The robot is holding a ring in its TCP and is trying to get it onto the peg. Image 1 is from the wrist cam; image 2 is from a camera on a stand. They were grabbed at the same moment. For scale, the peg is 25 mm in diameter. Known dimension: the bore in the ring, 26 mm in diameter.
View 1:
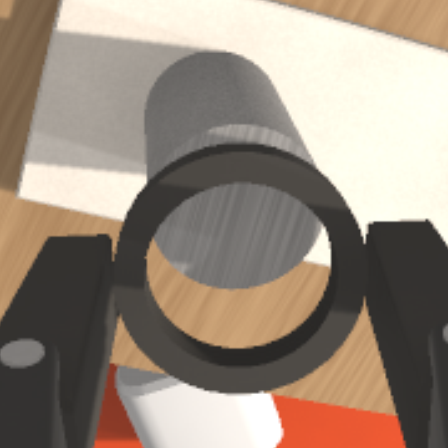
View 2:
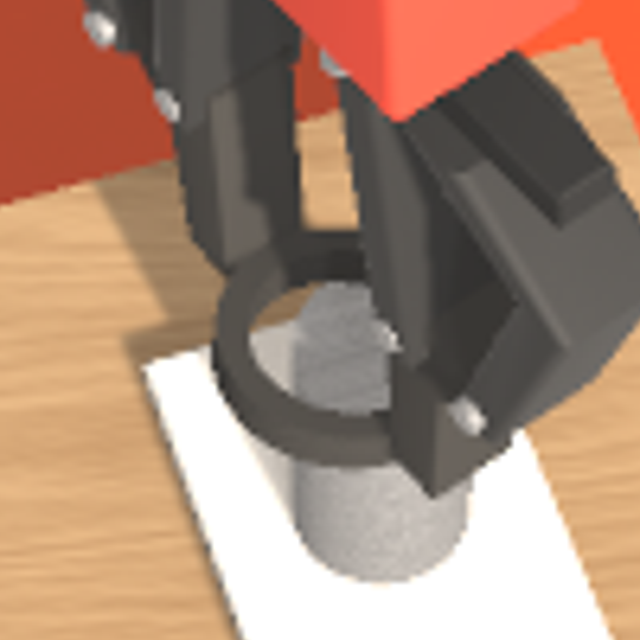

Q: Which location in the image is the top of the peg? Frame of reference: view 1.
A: [237, 209]
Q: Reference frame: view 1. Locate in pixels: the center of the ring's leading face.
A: [238, 262]
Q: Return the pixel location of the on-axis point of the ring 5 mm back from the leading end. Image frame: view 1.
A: [240, 273]
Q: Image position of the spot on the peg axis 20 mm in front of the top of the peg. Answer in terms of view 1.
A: [255, 273]
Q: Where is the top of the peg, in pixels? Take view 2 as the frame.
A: [387, 347]
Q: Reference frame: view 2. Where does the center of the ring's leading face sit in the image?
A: [343, 362]
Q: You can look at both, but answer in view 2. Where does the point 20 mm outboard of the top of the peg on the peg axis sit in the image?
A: [390, 268]
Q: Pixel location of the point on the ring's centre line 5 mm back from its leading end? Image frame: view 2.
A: [347, 339]
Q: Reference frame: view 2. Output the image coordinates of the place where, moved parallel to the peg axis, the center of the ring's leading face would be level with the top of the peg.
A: [343, 372]
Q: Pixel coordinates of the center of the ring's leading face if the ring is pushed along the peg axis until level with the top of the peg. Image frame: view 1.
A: [237, 254]
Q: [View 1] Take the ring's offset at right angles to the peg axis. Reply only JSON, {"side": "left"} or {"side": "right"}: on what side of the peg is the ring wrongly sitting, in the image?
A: {"side": "left"}
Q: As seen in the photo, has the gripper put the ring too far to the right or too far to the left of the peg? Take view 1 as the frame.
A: It has put it too far to the left.
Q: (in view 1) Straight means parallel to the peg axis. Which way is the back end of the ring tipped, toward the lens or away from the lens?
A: Toward the lens
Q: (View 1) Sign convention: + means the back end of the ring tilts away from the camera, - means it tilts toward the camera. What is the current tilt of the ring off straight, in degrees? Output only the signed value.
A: -9
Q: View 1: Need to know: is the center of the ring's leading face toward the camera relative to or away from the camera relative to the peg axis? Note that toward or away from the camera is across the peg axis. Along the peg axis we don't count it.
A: away
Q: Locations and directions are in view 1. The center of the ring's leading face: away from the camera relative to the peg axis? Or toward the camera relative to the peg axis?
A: away
